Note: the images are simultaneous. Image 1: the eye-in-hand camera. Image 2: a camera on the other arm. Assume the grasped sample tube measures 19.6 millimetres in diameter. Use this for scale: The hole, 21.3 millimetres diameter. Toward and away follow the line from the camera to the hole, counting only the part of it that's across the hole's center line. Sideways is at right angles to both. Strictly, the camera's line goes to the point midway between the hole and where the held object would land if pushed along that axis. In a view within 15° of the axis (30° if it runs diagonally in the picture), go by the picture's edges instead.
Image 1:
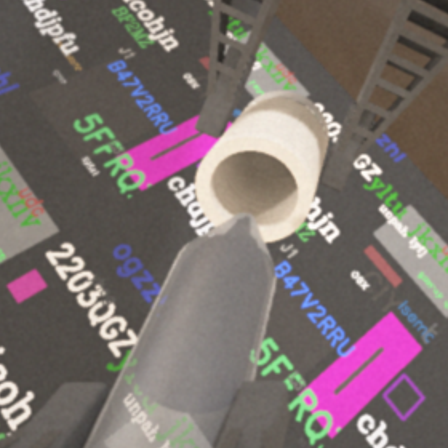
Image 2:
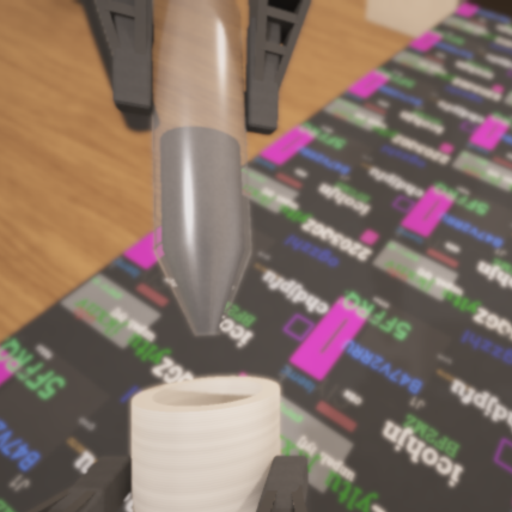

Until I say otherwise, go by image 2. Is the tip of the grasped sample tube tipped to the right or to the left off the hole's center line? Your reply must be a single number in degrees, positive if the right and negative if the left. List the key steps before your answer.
Tip at (207, 335)
50 mm back along its center line: (200, 111)
If it were straight, that would be at (205, 96)
The difference has a component of 5.9 px to the left
At about 4.99 px/mm, that's 5.9 / 4.99 = 1.2 mm
Its tail end leans asin(1.2 / 50) = 1° that way, so its tip points to the right
Final answer: 1
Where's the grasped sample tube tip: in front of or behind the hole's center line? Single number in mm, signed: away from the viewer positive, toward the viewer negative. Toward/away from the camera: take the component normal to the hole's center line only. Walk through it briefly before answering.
Image 2: tip at (207, 335), hole at (209, 391)
Image 1: tip at (244, 221), hole at (254, 191)
Let g be the gap along the axis, d the offset away from image 2's camera, and s the offset to the right in image 2
s ≈ -0.4 mm
In image 2 it looks 11.4 mm out along the axis: 0.97 g + 0.23 d = 11.4
In image 1 it looks 6.8 mm out along the axis: 0.47 g + 0.8 d + 0.37 s = 6.8
Solving: g = 11.3 mm, d = 2.1 mm
Final answer: 2.1
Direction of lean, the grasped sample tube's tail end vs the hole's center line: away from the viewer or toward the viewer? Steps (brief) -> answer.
Tip at (207, 335)
50 mm back along its center line: (200, 111)
If it were straight, that would be at (205, 96)
The difference has a component of 13.6 px away from the viewer
At about 1.97 px/mm, that's 13.6 / 1.97 = 6.9 mm
Its tail end leans asin(6.9 / 50) = 8° that way, so its tip points toward the viewer
Final answer: Away
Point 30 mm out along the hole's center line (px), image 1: (219, 258)
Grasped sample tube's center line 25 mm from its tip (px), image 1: (216, 301)
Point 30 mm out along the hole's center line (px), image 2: (208, 244)
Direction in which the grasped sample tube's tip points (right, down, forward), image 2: [0.08, 0.99, -0.12]
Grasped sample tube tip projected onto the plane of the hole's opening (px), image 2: (208, 389)
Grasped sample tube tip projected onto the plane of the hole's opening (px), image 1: (255, 199)
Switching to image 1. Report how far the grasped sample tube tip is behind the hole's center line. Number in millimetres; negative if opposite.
1.8
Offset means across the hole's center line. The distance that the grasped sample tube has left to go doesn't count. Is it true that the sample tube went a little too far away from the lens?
Yes
